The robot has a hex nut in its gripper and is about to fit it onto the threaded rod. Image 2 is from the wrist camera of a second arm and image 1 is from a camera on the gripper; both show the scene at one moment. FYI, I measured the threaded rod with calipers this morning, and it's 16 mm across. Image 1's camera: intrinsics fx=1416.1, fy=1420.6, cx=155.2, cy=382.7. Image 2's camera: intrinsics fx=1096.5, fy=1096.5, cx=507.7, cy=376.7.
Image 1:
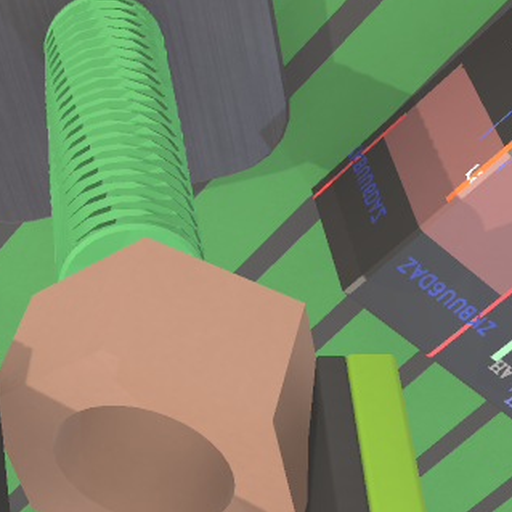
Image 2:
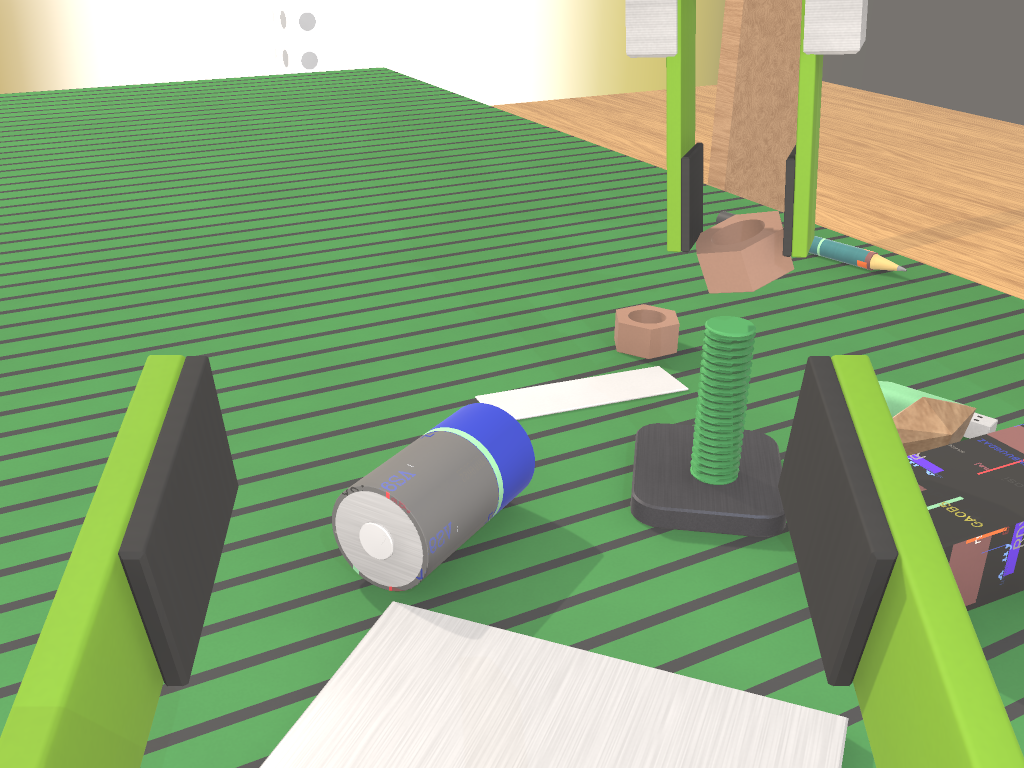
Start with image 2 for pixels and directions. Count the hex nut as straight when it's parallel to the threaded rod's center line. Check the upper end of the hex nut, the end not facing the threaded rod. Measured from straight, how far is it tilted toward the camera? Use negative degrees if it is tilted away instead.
6.5°

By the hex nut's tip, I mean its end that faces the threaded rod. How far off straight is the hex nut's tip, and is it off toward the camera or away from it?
6.5°, away from the camera

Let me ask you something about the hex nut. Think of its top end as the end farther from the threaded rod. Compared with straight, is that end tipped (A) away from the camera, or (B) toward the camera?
B

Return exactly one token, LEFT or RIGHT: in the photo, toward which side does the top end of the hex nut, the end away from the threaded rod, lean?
LEFT

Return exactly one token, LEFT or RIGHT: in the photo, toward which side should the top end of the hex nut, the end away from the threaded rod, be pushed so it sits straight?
RIGHT

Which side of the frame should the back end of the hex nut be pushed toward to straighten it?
Right

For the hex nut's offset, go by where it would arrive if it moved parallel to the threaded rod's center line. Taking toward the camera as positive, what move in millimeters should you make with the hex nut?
3.8 mm

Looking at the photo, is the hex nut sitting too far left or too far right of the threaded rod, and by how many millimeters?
Too far right, 4.0 mm
